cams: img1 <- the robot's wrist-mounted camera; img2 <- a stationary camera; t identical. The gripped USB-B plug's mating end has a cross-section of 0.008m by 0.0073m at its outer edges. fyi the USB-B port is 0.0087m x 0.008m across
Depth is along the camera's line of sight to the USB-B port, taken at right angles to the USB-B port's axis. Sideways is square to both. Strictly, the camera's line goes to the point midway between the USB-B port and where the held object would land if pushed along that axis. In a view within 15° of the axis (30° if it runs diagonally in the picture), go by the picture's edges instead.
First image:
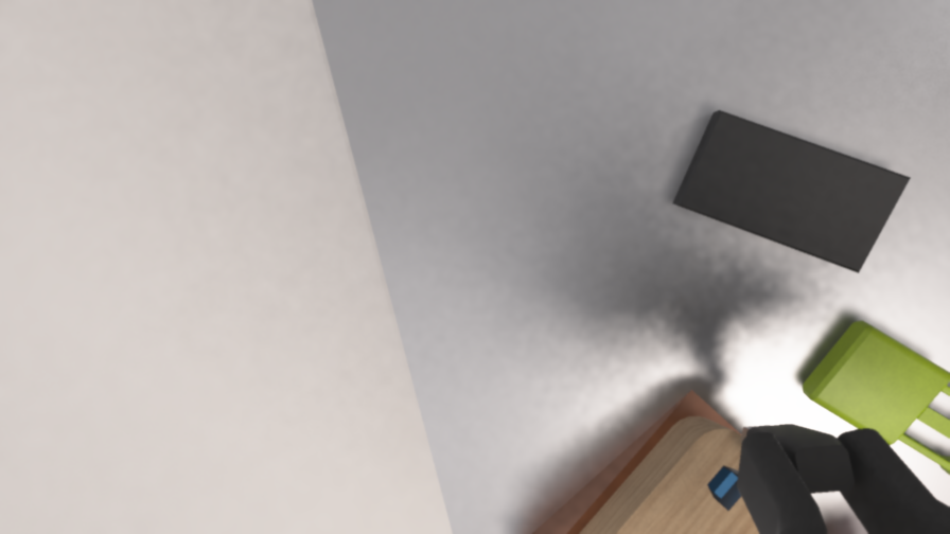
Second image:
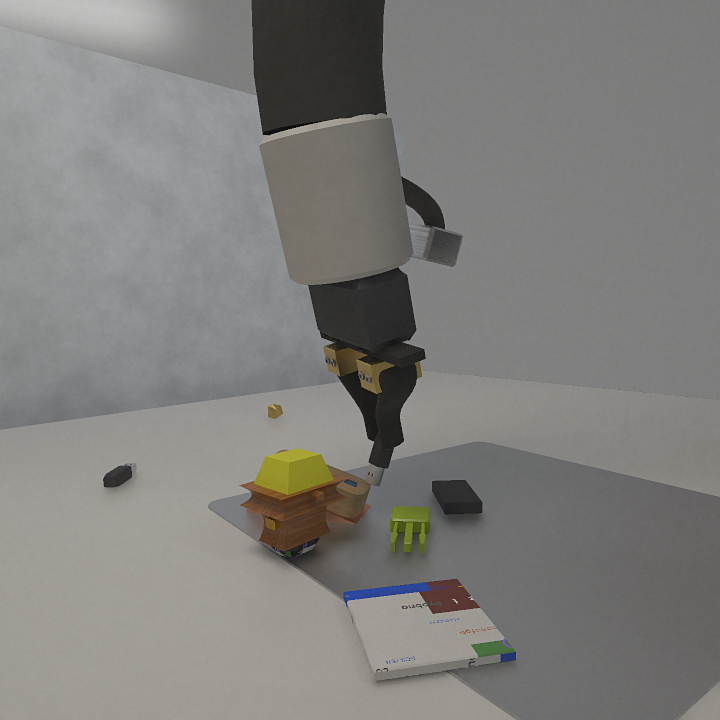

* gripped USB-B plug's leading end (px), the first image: (758, 441)
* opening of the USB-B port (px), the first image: (727, 486)
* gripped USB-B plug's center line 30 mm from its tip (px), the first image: (808, 462)
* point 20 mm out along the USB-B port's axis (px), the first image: (773, 517)
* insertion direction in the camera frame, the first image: [-0.02, 0.04, 1.00]
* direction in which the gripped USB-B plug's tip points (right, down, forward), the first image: [0.17, 0.15, 0.97]
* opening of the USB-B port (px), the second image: (351, 482)
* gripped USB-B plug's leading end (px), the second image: (372, 484)
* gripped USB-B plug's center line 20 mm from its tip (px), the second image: (381, 453)
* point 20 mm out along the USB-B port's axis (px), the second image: (360, 453)
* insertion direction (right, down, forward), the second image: [-0.28, 0.94, 0.19]
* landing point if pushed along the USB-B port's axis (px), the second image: (371, 488)
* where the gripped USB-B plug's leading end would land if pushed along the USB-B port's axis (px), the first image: (751, 438)
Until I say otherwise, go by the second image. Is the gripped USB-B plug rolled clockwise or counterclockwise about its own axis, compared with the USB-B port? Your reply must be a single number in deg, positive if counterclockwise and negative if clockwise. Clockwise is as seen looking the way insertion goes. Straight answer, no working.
-41
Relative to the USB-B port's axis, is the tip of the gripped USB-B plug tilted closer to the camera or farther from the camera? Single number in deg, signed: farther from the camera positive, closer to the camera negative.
-13
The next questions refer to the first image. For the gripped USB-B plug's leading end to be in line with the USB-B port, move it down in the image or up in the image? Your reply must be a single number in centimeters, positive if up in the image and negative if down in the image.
-1.28
